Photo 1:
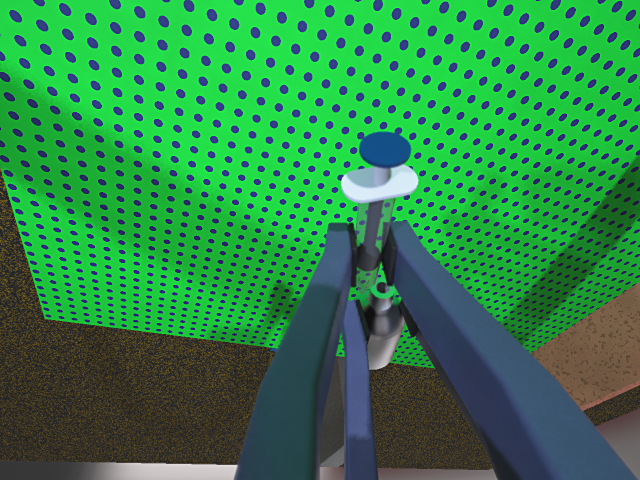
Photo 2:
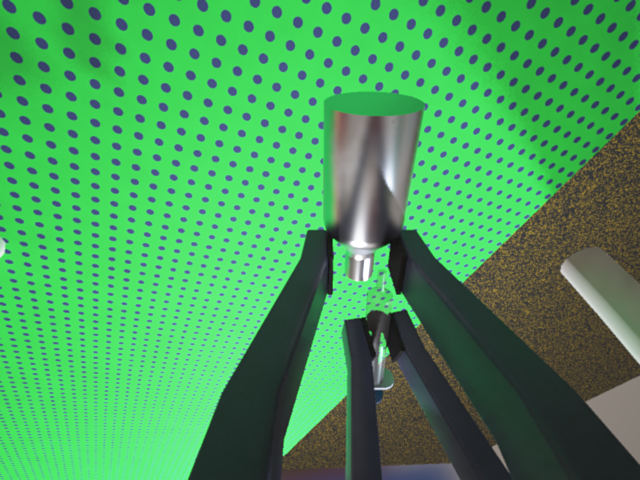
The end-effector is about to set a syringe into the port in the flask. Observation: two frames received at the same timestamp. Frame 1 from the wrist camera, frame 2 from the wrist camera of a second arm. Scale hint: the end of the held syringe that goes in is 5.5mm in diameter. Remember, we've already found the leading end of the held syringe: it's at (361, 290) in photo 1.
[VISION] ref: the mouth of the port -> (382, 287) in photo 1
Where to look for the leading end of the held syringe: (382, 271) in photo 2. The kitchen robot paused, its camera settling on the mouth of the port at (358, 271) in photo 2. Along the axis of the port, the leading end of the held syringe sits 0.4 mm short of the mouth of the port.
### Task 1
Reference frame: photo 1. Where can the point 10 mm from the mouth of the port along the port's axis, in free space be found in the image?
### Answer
(384, 277)
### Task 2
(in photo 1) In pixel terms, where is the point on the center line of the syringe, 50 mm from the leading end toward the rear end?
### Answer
(370, 240)
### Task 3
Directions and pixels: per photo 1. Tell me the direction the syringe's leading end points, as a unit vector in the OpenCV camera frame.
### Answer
[0.03, 0.58, 0.81]
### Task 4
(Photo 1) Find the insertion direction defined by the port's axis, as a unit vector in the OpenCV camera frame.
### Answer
[0.03, 0.65, 0.76]
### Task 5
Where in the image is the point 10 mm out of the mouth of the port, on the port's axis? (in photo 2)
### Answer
(357, 285)
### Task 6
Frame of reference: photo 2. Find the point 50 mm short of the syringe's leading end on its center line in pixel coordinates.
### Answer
(375, 339)
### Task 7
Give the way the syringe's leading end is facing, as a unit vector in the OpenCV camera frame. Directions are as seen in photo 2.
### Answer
[-0.02, -0.86, -0.51]
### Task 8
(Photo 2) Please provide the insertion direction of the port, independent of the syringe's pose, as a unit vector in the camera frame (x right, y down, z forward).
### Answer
[0.00, -0.81, -0.59]
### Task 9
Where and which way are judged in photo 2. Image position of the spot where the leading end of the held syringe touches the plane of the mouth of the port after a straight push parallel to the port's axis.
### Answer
(382, 270)
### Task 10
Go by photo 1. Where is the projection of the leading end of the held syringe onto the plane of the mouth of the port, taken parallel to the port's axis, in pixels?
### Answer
(361, 290)
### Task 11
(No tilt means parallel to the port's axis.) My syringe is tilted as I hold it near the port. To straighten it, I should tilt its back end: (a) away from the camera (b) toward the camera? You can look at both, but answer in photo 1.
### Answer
a
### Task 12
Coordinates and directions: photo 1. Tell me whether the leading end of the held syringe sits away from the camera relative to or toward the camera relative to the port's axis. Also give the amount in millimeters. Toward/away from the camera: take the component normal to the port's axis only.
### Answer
toward, 4.8 mm
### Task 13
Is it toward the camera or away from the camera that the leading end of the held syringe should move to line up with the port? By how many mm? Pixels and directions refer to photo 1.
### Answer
away, 4.8 mm
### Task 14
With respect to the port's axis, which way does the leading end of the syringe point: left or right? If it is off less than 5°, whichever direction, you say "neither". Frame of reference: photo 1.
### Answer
neither
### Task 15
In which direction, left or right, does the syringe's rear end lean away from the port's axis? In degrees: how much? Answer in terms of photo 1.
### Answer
right, 1°
